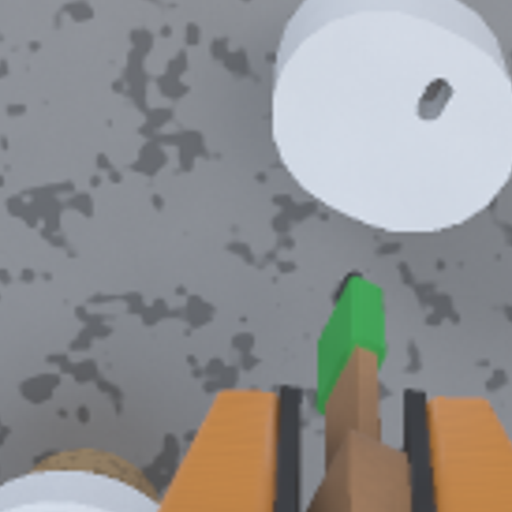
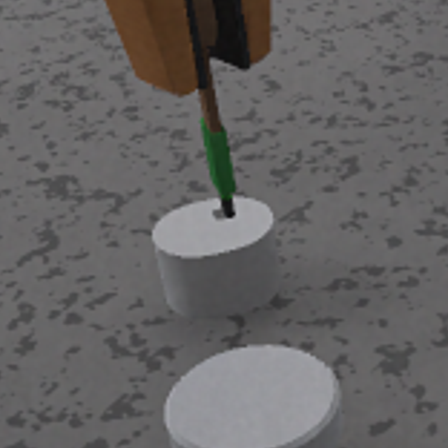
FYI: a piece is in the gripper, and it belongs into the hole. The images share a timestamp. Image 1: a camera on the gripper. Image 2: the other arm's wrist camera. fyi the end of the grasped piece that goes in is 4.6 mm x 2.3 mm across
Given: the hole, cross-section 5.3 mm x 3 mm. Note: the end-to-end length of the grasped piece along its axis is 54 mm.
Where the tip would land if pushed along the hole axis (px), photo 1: (348, 246)
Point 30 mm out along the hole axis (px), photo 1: (452, 199)
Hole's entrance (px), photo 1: (434, 100)
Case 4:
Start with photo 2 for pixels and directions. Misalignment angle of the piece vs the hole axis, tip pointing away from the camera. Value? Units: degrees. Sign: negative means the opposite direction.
0
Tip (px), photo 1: (349, 289)
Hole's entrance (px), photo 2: (219, 214)
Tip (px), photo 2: (228, 213)
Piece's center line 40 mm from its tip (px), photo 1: (352, 482)
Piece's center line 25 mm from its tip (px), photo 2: (209, 108)
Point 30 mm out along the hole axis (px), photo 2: (198, 98)
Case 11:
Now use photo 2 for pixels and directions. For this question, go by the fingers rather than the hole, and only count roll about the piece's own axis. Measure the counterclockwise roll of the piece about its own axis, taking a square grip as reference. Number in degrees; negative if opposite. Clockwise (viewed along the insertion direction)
-25
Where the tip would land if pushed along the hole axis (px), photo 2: (236, 257)
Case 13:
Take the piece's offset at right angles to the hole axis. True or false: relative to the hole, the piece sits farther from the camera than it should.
False
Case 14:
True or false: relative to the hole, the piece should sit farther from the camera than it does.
True
